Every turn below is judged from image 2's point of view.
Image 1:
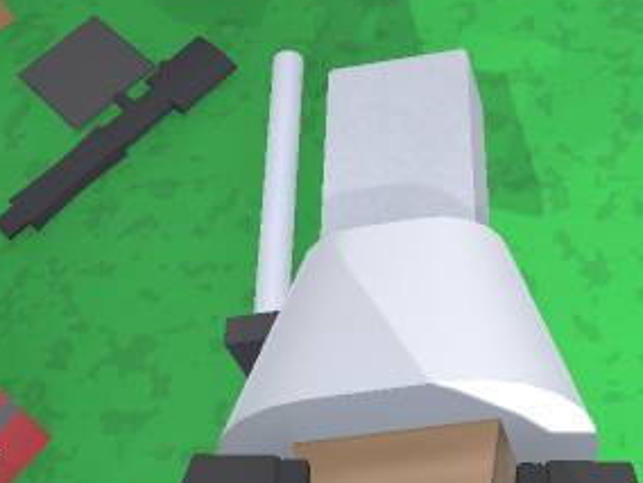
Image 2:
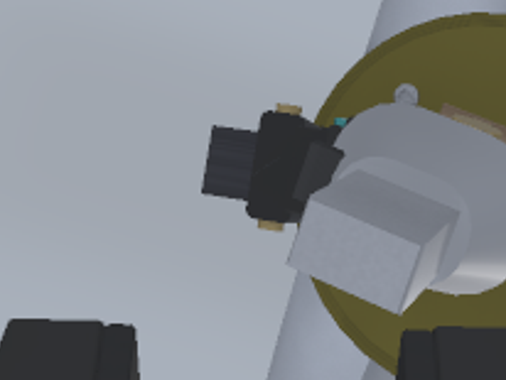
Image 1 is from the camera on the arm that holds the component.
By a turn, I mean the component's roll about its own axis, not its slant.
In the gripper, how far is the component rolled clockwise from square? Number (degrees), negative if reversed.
14
